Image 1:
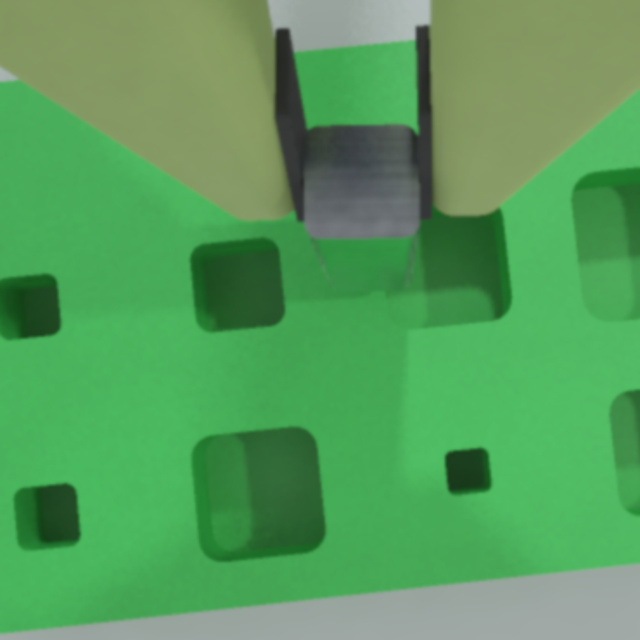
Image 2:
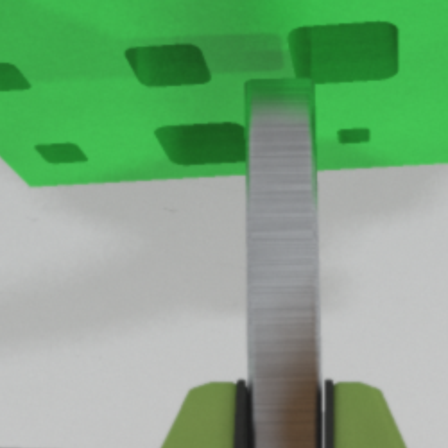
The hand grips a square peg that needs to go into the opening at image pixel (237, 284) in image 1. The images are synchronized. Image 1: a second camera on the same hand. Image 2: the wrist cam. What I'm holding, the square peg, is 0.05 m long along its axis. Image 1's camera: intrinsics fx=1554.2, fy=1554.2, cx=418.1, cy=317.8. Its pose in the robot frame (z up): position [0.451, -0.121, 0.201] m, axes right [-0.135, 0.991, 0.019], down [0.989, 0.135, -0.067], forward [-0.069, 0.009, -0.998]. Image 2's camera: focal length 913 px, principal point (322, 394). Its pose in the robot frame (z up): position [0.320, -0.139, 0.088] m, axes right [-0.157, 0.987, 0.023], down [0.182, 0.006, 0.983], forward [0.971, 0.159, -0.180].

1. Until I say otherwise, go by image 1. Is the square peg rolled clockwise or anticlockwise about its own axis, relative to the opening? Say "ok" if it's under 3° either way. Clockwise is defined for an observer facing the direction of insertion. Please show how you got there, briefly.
Across its tip, its midline runs from (328, 251) to (410, 249)
Matched to the opening, that would run from (328, 254) to (410, 246)
So it's rolled about 5° clockwise
Answer: Clockwise

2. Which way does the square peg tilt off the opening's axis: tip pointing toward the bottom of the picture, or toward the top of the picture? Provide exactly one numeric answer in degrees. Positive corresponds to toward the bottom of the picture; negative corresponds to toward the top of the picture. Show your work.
Tip at (369, 250)
50 mm back along its center line: (361, 181)
If it were straight, that would be at (361, 181)
The difference has a component of 0.0 px toward the bottom of the picture
At about 12.42 px/mm, that's 0.0 / 12.42 = 0.0 mm
Its rear end leans asin(0.0 / 50) = 0° that way
Answer: 0

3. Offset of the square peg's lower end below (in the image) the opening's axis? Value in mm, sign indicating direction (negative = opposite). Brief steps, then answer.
Tip at (369, 250), opening at (237, 284)
Gap along the axis ≈ 6.4 mm
Pushed straight in, it lands at (370, 256)
Its miss has a component of 28.6 px toward the top of the picture
Scale that way ≈ 8.59 px/mm
Offset = 28.6 / 8.59 = 3.3 mm
Answer: -3.3
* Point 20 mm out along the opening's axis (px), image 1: (218, 267)
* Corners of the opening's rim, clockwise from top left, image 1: (188, 244), (277, 235), (287, 324), (196, 334)
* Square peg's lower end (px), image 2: (281, 96)
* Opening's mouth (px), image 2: (169, 66)
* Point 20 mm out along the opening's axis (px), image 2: (168, 203)
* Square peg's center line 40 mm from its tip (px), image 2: (285, 391)
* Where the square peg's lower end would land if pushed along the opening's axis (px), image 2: (280, 52)
